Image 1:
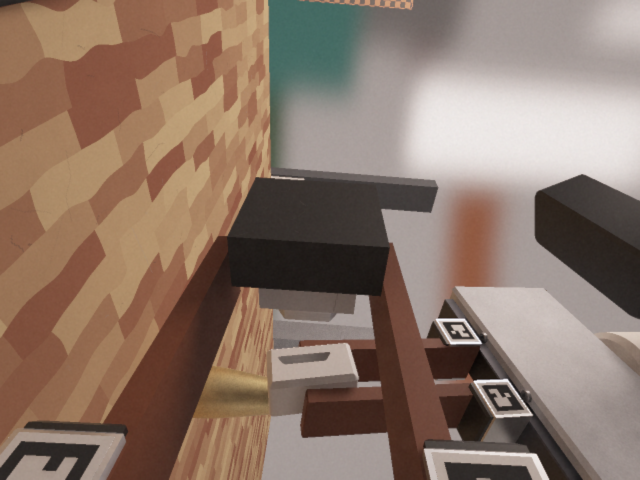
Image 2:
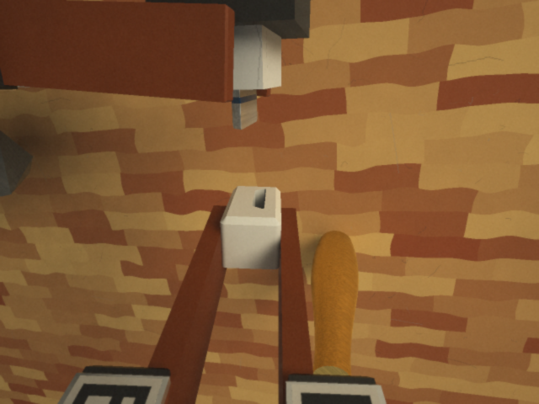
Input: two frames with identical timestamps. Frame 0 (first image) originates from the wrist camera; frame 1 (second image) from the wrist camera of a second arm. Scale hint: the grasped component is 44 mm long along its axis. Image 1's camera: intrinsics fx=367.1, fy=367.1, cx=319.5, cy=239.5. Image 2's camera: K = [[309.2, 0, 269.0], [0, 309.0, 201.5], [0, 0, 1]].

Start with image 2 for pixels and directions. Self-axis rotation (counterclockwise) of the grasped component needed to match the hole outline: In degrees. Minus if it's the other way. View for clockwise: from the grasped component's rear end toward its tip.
10.4
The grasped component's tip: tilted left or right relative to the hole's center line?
Right
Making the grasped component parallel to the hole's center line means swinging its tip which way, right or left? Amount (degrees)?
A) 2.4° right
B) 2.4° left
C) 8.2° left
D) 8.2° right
B
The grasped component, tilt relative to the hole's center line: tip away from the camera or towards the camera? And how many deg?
Away, 0.9°
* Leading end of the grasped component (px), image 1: [307, 317]
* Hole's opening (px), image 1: [304, 358]
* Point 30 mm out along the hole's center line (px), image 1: [305, 300]
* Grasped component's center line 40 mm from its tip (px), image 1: [311, 219]
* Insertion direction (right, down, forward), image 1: [-0.03, 0.87, 0.50]
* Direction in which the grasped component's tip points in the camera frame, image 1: [-0.05, 0.85, 0.53]
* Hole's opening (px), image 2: [259, 197]
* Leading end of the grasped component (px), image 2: [245, 125]
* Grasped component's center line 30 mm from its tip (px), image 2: [241, 27]
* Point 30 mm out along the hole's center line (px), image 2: [260, 116]
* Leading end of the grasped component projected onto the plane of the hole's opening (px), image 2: [245, 197]
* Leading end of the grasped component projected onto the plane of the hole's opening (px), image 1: [306, 368]
